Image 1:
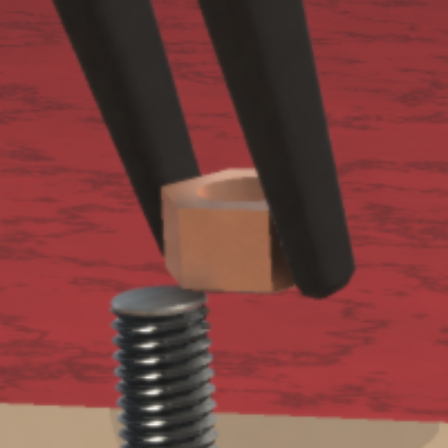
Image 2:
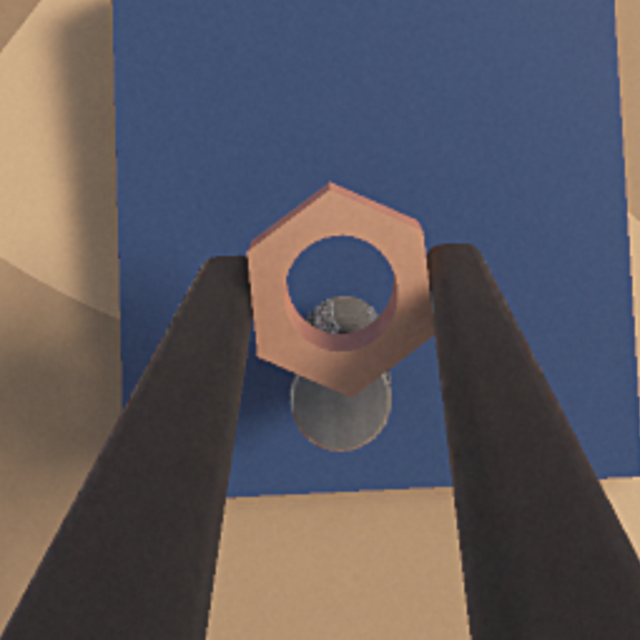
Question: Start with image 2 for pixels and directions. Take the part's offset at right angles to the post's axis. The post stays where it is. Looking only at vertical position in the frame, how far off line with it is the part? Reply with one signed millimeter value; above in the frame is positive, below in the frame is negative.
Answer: +14 mm
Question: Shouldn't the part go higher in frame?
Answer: No
